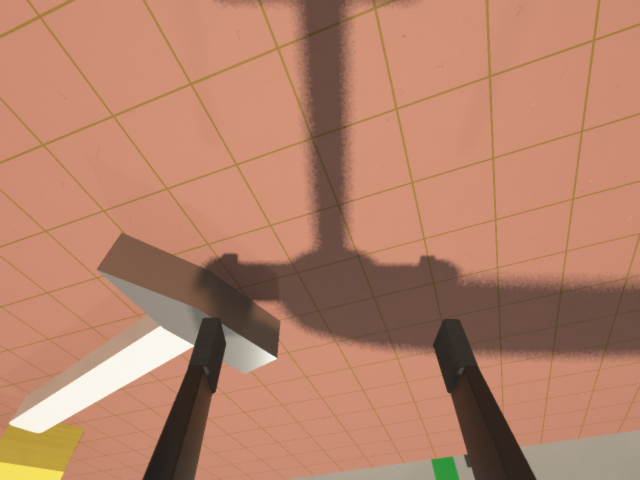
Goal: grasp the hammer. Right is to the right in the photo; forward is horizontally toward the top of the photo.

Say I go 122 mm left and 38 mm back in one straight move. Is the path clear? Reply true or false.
true
